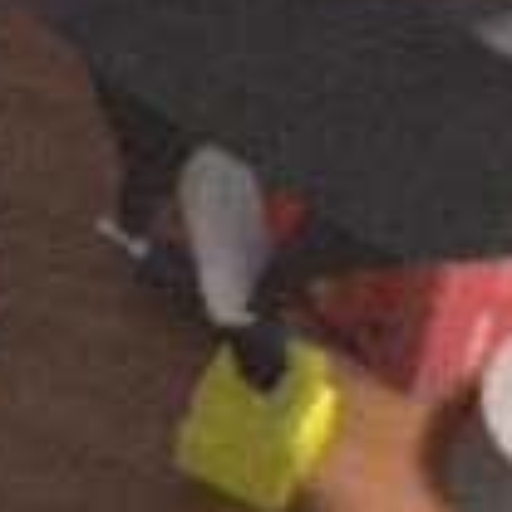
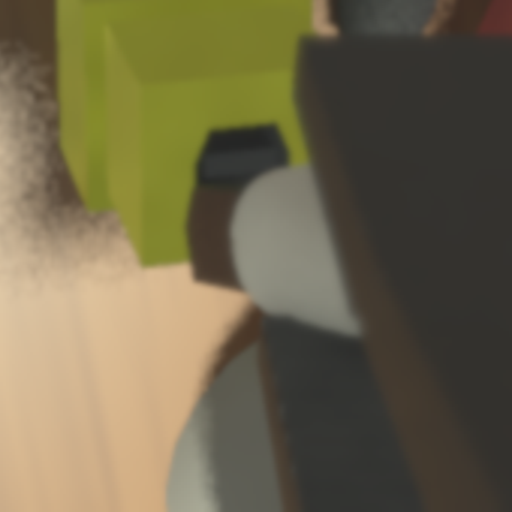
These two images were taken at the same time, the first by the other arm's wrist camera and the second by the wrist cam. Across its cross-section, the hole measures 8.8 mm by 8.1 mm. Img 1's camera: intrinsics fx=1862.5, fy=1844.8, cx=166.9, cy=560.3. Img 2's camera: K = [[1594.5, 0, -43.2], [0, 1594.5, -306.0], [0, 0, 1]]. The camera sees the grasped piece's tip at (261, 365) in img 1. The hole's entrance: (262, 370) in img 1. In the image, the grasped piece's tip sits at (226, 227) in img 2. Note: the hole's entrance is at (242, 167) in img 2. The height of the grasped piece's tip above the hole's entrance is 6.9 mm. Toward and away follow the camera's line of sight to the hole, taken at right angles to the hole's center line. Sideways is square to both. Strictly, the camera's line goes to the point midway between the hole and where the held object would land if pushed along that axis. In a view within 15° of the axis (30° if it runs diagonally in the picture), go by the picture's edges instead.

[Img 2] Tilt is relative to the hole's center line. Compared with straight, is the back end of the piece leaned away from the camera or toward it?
Toward the camera
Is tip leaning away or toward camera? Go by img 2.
away
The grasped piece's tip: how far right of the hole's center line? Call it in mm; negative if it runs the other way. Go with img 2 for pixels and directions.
-3.8
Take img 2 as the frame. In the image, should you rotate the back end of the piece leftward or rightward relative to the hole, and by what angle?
Leftward, 23.8°
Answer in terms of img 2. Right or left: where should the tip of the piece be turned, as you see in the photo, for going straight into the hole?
right
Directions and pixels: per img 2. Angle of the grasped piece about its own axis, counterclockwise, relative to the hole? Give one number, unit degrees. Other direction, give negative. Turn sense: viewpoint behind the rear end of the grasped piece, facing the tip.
-1.1
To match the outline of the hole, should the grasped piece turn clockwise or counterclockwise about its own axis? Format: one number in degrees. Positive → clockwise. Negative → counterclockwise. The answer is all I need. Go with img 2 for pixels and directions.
-1.1
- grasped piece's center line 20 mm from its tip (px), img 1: (237, 267)
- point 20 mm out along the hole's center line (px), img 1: (269, 303)
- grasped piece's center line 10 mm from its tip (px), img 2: (290, 236)
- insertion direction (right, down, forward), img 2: [-0.14, -0.22, 0.96]
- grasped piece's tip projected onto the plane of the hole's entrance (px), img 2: (202, 184)
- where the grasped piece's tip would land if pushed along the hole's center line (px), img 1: (258, 387)
